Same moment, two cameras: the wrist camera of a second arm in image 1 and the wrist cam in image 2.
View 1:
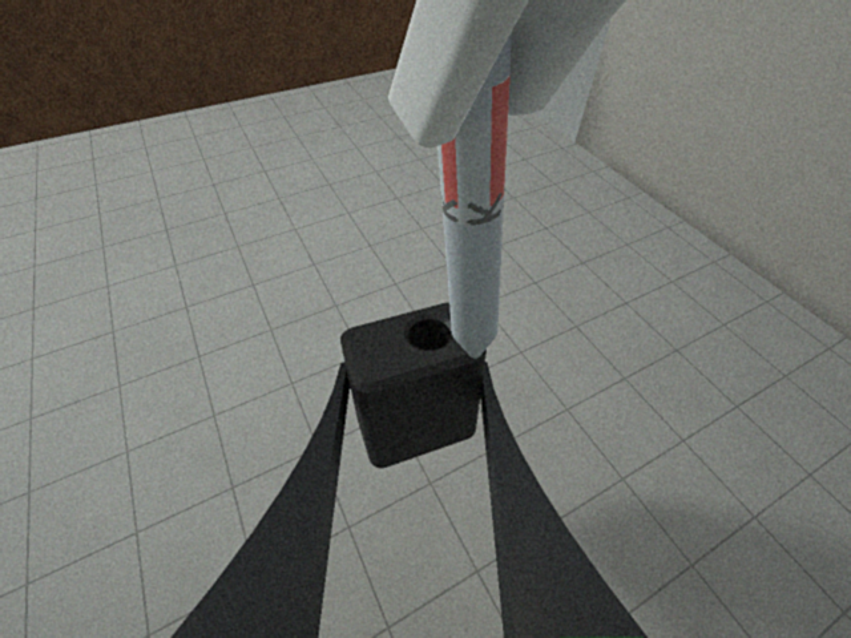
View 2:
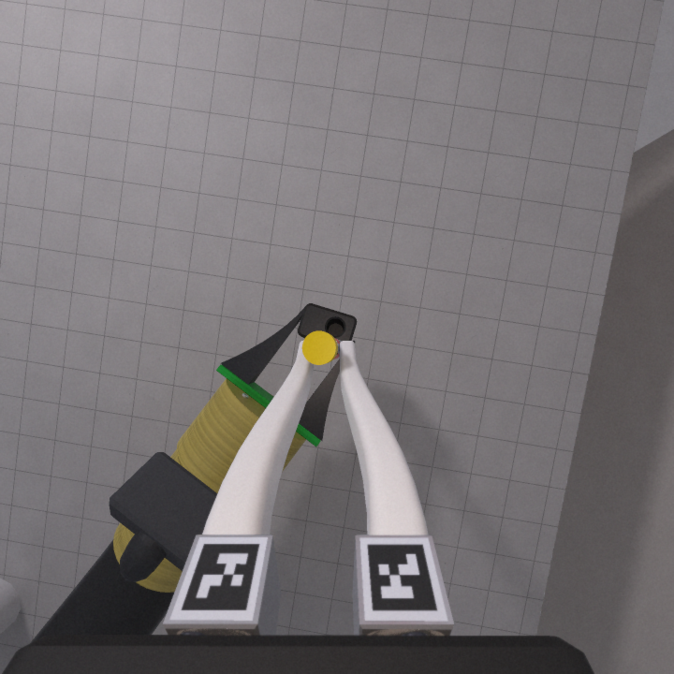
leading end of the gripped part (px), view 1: x=475, y=353
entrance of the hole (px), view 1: x=429, y=331
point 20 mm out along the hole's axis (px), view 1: x=429, y=280
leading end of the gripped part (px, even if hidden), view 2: x=340, y=349
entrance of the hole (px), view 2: x=335, y=327
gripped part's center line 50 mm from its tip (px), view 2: x=332, y=348
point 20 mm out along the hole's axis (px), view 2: x=335, y=324
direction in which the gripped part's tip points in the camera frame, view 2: [0.10, 0.04, 0.99]
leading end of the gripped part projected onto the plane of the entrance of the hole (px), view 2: x=340, y=349
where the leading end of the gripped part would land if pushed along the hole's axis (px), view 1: x=474, y=358
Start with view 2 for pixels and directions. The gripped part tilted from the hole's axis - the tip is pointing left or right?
right
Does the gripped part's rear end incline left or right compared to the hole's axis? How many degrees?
left, 6°
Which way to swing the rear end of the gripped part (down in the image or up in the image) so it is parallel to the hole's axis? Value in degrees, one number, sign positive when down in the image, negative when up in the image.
0
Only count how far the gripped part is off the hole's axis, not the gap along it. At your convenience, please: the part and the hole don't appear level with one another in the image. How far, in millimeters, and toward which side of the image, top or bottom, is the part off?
Toward the bottom, 16 mm
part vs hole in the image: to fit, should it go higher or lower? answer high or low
high
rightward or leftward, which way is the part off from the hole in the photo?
rightward
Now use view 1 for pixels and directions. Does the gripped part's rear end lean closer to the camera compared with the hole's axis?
yes
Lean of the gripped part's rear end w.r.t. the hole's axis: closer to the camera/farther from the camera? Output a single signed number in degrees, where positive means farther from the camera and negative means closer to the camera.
-4
